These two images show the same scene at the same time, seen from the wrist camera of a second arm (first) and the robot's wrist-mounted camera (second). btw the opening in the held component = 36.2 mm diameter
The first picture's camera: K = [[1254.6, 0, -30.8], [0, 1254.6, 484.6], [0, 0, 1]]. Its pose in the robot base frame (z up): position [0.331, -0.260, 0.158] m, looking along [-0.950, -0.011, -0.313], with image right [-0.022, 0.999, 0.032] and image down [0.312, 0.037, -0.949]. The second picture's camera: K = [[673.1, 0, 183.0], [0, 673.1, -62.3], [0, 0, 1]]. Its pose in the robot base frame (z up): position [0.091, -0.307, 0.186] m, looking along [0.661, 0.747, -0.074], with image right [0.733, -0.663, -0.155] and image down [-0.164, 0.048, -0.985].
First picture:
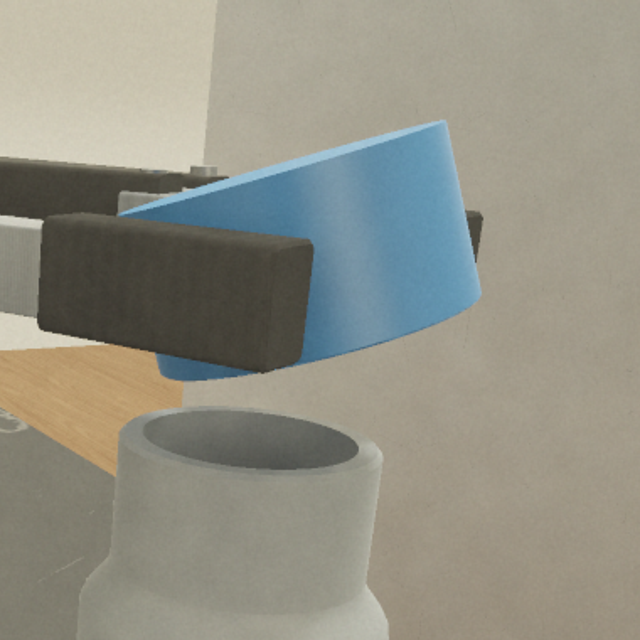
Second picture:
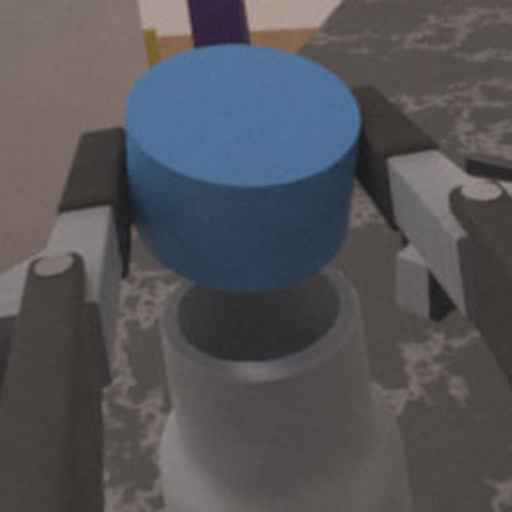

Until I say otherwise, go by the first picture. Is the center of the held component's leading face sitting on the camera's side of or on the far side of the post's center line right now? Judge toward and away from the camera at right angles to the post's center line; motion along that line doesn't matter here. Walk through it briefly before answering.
The first picture: leading end at (314, 333), post at (248, 437)
The second picture: leading end at (238, 200), post at (257, 304)
Let g be the gap along the axis, d the offset away from the first picture's camera, and s the offset to the right in the first picture
s ≈ 6.8 mm
In the first picture it looks 13.8 mm out along the axis: 0.96 g + 0.26 d - 0.01 s = 13.8
In the second picture it looks -0.4 mm across the axis (right is positive): -0.87 d - 0.49 s = -0.4
Solving: g = 15.4 mm, d = -3.4 mm
So: camera's side

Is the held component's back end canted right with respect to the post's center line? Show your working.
Leading end at (314, 333)
20 mm back along its center line: (278, 177)
If it were straight, that would be at (333, 171)
The difference has a component of 54.8 px left
At about 8.41 px/mm, that's 54.8 / 8.41 = 6.5 mm
Its back end leans asin(6.5 / 20) = 19° that way, so its leading end points right
So: no

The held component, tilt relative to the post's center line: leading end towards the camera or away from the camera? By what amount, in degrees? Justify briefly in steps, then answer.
If it were straight, the held component would be seen about 80° from end-on
It's seen about 81° from end-on
Its back end leans 81 - 80 = 1° away from the camera, so its leading end points towards the camera
So: towards, 1°

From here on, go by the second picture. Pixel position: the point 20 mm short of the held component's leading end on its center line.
(240, 109)

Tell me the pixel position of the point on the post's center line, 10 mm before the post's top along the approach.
(248, 249)

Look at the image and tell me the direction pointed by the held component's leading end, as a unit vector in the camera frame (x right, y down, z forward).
[0.01, 0.93, 0.37]

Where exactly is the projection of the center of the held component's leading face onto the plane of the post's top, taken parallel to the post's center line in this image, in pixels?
(251, 279)

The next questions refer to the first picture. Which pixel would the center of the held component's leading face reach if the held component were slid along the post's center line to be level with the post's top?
(300, 449)
